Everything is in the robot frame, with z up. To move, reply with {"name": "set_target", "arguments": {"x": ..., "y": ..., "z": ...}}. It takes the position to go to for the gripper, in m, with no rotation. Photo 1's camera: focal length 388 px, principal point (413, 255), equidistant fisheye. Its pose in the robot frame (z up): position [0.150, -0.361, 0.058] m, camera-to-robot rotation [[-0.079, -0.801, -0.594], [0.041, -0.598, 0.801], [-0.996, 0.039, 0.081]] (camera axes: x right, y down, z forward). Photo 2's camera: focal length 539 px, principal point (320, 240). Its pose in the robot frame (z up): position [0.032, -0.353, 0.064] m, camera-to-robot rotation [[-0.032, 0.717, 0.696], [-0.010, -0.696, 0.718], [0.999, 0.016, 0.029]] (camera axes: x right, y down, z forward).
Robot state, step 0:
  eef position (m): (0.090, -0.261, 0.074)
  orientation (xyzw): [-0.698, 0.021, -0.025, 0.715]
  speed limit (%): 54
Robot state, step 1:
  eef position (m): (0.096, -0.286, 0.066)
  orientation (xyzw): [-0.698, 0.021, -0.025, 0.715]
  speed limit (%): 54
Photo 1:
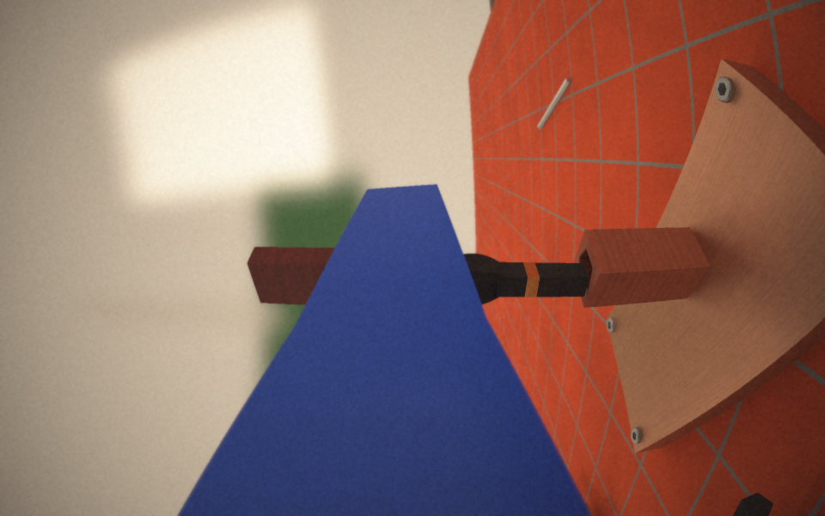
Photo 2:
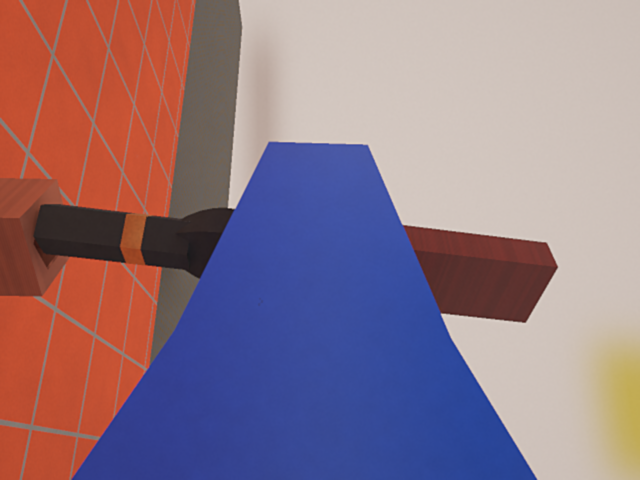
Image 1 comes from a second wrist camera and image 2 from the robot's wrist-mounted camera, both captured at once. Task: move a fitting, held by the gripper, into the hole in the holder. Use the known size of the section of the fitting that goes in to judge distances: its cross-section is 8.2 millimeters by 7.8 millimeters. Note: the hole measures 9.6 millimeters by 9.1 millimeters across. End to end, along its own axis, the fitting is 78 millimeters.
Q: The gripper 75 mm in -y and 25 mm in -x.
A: {"name": "set_target", "arguments": {"x": 0.071, "y": -0.361, "z": 0.066}}
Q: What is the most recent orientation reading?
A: [-0.698, 0.021, -0.025, 0.715]
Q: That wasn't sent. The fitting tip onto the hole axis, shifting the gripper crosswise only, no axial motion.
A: {"name": "set_target", "arguments": {"x": 0.099, "y": -0.285, "z": 0.066}}
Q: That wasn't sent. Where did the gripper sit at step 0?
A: (0.090, -0.261, 0.074)
